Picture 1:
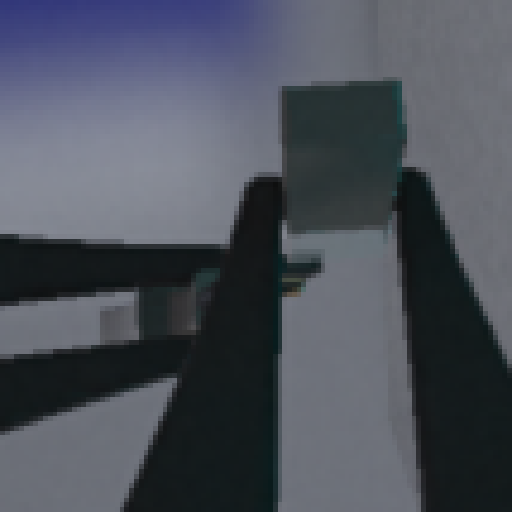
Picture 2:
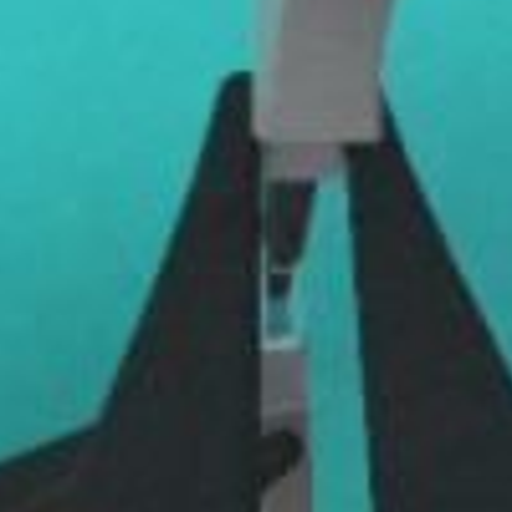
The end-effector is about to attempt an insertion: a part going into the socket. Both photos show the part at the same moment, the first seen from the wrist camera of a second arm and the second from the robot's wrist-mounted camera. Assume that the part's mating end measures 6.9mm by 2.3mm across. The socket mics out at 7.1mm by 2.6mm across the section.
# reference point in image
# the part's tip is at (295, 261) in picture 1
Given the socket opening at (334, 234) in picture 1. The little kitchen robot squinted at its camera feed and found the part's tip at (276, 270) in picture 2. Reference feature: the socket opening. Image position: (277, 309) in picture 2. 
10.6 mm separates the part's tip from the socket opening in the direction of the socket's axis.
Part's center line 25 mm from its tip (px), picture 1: (237, 294)
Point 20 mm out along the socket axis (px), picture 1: (331, 280)
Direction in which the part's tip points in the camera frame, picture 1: [0.43, -0.28, -0.86]
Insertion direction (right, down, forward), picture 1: [0.13, -0.37, -0.92]
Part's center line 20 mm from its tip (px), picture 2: (293, 175)
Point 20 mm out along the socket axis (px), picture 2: (270, 177)
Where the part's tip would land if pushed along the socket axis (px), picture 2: (280, 337)
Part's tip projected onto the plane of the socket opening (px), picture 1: (295, 236)
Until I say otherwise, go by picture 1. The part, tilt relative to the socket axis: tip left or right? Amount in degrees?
18° right
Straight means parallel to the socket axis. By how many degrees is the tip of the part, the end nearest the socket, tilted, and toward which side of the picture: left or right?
18° to the right
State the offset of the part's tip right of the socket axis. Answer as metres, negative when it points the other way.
-0.0042
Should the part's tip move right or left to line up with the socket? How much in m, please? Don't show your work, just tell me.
0.0042 m right
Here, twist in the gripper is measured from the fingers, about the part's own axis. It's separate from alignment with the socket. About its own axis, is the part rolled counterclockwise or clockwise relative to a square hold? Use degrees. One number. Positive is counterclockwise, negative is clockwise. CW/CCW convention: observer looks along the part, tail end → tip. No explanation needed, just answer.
-1
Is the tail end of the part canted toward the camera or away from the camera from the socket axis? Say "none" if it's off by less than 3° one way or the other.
Away
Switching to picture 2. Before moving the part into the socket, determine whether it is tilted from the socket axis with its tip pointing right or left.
Left
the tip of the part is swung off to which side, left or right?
left
